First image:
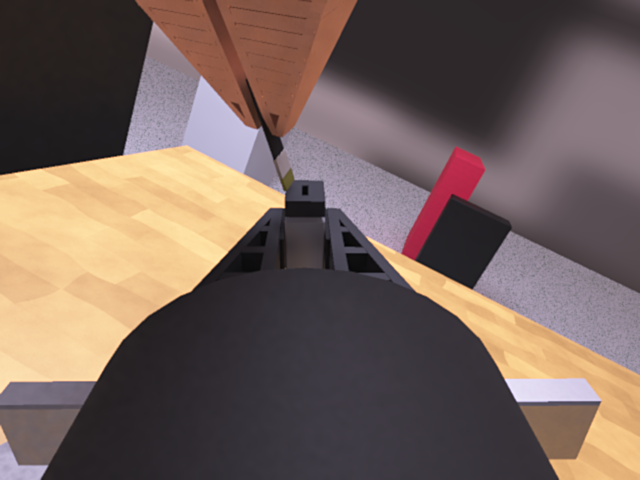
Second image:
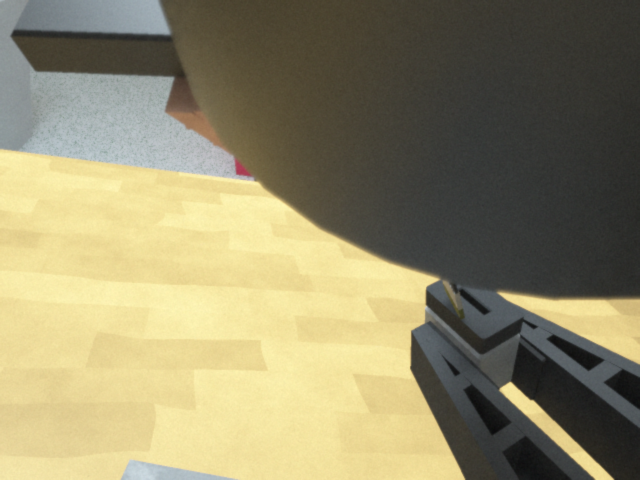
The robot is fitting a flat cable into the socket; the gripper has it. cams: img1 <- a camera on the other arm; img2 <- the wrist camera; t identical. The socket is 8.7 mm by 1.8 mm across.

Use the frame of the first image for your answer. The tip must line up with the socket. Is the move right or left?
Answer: right

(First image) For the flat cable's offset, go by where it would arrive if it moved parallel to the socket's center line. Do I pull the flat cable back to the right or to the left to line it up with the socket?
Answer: right

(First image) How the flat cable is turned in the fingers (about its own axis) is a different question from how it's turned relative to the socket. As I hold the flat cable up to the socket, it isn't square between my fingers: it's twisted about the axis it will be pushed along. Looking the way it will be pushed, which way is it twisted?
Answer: Counterclockwise

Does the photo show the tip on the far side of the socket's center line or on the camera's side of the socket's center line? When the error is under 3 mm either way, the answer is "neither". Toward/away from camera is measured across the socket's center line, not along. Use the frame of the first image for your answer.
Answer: neither

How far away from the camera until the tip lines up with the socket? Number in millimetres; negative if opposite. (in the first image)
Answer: -1

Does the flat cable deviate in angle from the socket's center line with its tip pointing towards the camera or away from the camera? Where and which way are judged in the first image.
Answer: away

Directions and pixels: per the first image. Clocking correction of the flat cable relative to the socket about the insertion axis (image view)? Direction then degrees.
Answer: CCW 17 deg

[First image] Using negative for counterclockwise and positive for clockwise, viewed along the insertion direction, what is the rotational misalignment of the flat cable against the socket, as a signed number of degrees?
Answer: +17°

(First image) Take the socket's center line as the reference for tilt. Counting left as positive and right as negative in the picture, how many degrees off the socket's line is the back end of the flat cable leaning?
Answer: 17°
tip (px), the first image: (289, 185)
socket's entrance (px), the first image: (305, 190)
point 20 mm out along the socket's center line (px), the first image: (305, 122)
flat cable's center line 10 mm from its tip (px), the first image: (279, 154)
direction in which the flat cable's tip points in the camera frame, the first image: [0.27, 0.83, 0.49]
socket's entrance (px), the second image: (473, 300)
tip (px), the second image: (454, 304)
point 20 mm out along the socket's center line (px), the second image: (481, 227)
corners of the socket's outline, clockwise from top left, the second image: (456, 291), (462, 287), (490, 310), (484, 314)
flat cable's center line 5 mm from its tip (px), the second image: (451, 291)
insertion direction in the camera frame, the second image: [0.10, 0.78, 0.62]
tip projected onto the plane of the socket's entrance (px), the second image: (454, 308)
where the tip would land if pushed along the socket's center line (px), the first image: (289, 189)

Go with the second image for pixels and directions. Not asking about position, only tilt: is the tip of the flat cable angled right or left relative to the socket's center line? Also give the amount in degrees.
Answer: right, 9 deg

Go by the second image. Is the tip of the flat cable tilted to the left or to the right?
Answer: The tip is tilted to the right.

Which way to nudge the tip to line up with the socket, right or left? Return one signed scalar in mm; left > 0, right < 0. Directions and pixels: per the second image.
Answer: -4

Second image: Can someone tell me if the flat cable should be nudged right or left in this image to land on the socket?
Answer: It should be nudged right.
